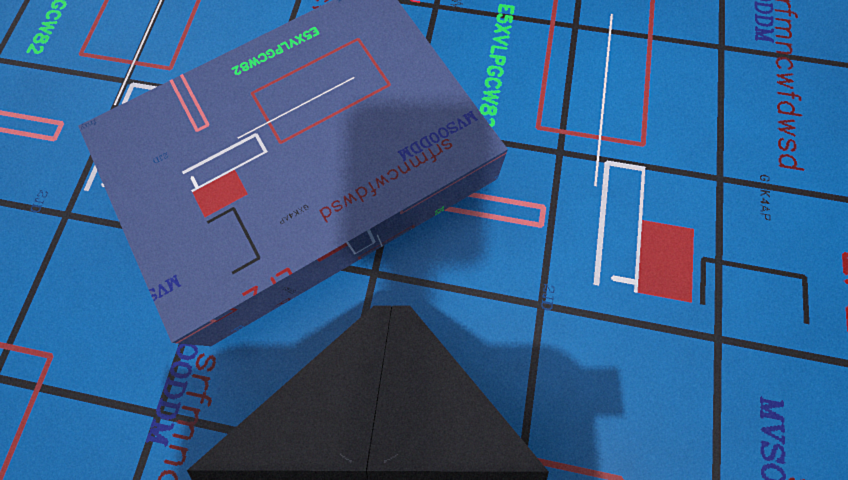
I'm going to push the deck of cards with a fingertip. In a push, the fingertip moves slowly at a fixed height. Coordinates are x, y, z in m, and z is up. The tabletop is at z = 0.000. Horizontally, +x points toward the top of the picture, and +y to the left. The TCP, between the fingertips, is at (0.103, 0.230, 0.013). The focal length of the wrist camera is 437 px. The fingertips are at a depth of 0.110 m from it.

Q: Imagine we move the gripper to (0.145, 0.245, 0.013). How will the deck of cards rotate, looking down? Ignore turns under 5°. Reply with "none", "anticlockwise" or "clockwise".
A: anticlockwise

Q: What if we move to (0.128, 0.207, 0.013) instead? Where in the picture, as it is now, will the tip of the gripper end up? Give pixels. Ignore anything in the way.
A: (479, 223)
